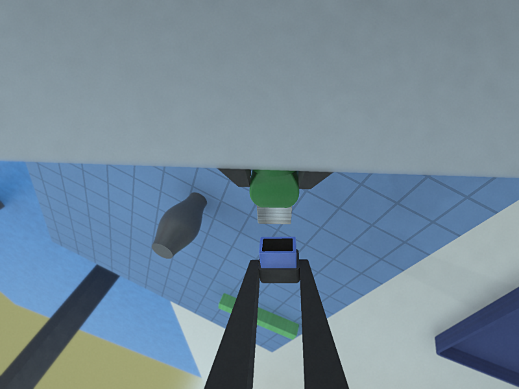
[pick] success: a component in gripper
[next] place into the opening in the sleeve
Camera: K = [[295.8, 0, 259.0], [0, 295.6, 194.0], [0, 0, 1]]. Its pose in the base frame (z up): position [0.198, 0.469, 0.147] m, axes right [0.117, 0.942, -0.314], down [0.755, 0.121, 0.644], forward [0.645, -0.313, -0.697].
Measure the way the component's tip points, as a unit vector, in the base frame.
[0.99, -0.10, -0.06]
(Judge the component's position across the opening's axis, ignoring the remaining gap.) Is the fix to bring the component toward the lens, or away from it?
Away from the lens, 2.1 mm.
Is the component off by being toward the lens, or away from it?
Toward the lens, 2.1 mm.
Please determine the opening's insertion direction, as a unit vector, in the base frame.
[1.00, 0.00, 0.06]
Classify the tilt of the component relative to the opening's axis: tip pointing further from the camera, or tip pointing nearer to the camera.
Further
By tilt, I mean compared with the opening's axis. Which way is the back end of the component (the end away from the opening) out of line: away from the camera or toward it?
Toward it
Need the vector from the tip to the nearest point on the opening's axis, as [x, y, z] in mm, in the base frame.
[0.1, -0.5, -2.1]
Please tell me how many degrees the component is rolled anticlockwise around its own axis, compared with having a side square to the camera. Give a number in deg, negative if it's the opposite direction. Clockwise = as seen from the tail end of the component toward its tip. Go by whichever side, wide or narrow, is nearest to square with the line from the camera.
-2
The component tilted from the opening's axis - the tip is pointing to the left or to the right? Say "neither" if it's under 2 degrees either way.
Left
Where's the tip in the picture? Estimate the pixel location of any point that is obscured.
(274, 217)
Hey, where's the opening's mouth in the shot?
(277, 244)
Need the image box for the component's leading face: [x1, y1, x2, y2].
[258, 210, 290, 224]
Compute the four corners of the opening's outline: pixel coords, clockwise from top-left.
(263, 238), (292, 238), (293, 251), (261, 251)
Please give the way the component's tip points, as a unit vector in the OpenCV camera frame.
[0.04, 0.69, 0.72]
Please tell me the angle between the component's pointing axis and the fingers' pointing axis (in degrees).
28 degrees
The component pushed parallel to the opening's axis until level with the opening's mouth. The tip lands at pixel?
(277, 247)
